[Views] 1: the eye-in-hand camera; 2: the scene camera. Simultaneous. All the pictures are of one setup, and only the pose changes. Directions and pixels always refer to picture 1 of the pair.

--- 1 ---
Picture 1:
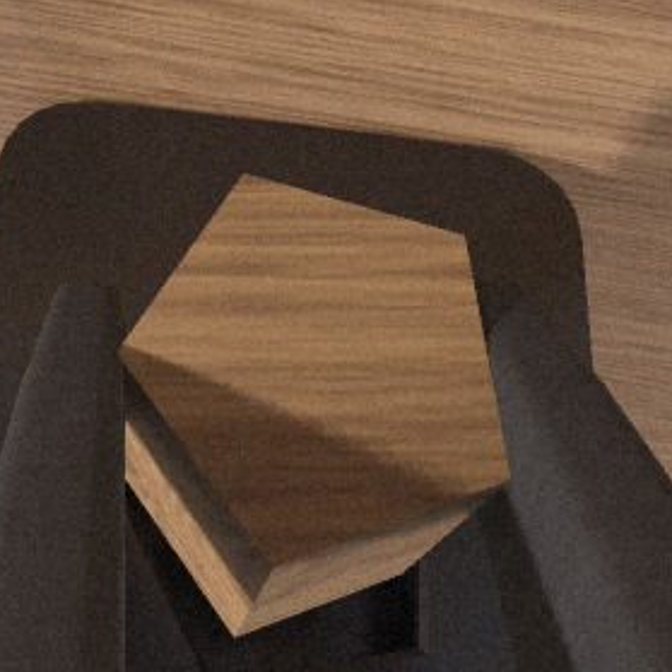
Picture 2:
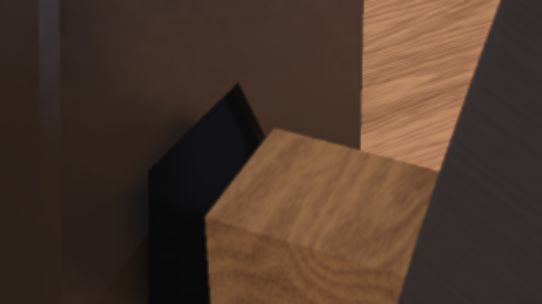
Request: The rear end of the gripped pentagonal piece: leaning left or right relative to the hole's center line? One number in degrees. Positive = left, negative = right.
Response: 0
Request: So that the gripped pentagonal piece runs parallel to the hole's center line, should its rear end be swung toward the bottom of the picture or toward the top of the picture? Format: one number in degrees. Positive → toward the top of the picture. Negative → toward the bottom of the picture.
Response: -1
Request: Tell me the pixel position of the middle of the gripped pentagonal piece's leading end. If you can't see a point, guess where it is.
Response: (270, 478)
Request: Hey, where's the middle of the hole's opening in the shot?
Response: (284, 512)
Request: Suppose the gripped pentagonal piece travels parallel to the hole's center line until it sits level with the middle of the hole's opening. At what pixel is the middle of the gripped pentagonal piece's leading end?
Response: (266, 488)

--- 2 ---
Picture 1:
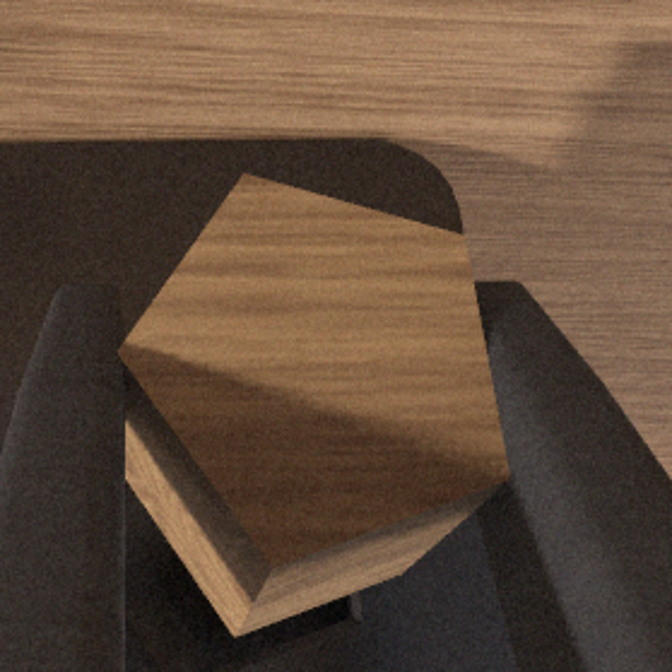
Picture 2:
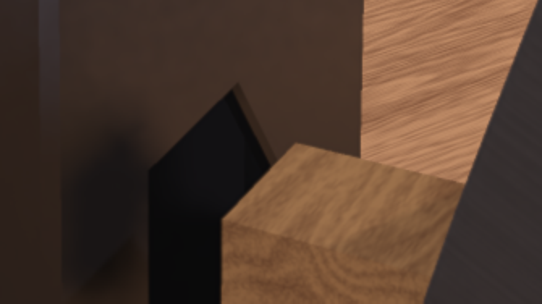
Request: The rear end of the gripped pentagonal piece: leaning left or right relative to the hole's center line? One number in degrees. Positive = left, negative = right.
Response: 0
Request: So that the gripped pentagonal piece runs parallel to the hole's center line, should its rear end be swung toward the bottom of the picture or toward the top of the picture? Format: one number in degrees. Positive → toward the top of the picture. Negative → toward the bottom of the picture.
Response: 0
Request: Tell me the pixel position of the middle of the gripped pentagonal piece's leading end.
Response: (270, 478)
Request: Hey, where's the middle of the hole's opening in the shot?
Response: (215, 510)
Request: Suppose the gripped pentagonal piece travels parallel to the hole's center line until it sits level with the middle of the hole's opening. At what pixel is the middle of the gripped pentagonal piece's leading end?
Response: (260, 502)
